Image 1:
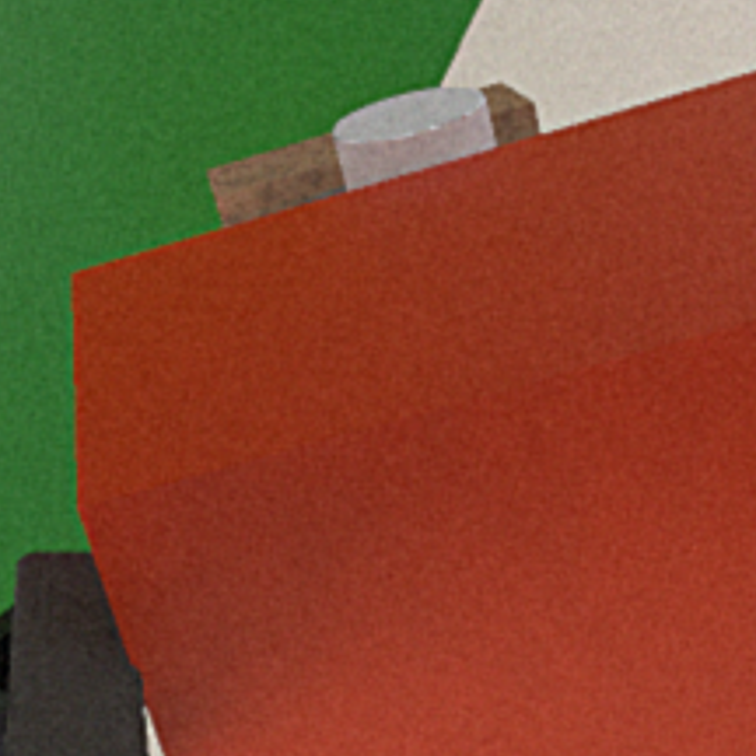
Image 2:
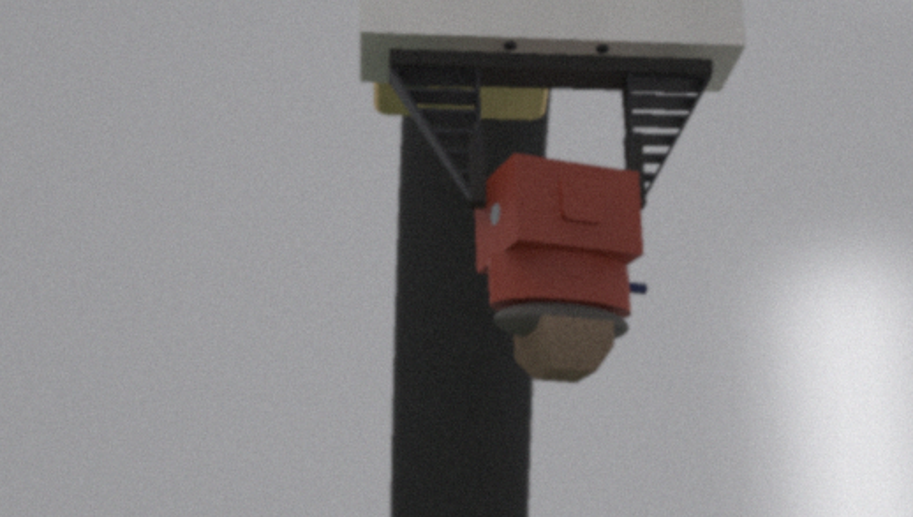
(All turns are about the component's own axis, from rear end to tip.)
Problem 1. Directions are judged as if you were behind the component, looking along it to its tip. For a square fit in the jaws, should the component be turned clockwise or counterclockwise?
Clockwise
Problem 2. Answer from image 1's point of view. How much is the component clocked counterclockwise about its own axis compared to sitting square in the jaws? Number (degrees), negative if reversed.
17
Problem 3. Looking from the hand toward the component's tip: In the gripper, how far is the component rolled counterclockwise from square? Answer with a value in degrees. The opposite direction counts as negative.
17
